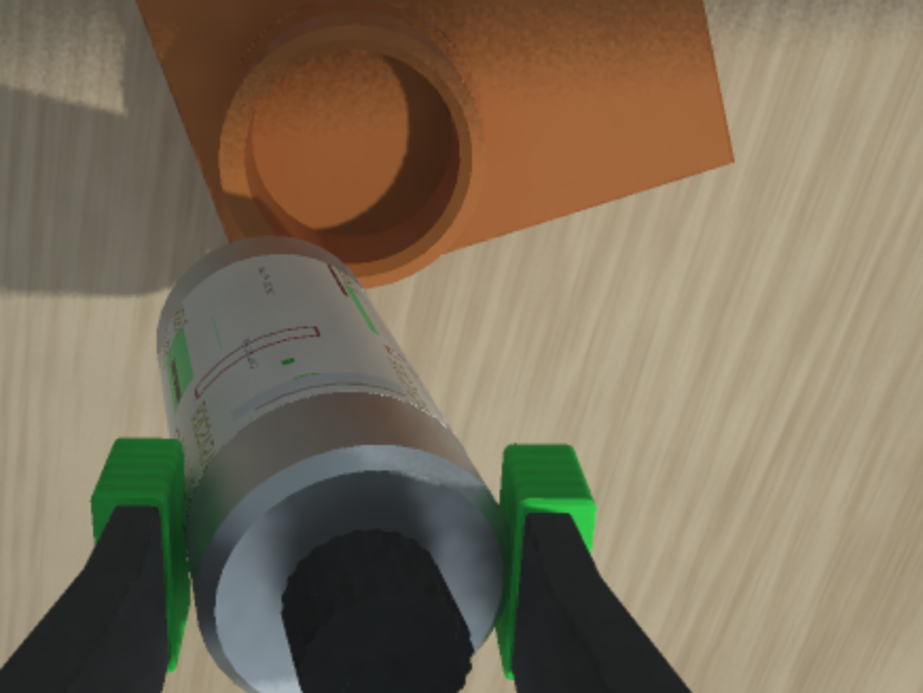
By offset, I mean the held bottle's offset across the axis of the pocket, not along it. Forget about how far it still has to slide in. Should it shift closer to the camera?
Yes
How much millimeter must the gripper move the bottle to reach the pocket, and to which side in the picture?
11.9 mm to the right
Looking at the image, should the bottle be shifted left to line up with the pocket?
No
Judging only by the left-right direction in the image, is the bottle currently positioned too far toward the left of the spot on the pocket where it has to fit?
Yes
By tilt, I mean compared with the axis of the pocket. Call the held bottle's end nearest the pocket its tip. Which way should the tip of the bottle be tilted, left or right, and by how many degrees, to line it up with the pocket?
Right, 12.2 degrees
